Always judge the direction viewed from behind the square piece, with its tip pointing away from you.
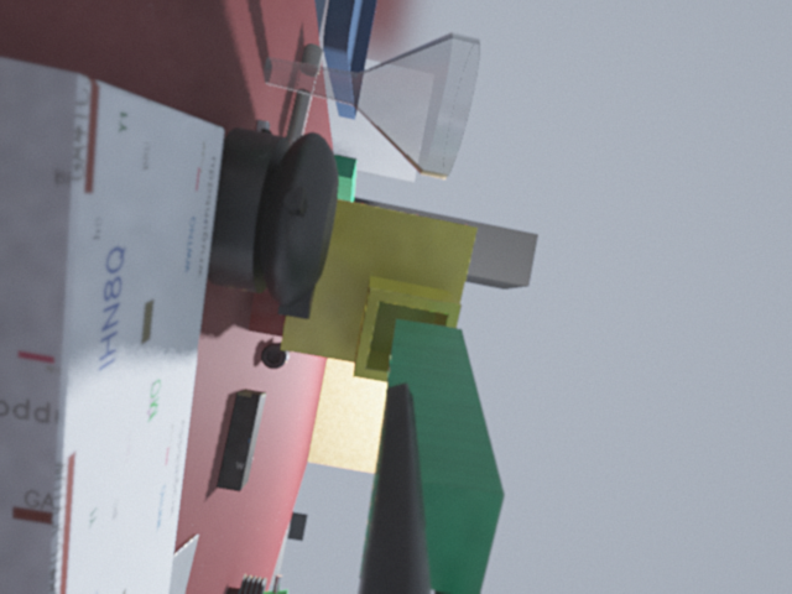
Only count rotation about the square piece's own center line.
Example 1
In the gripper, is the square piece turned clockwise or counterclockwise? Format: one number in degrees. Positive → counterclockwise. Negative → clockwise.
-25
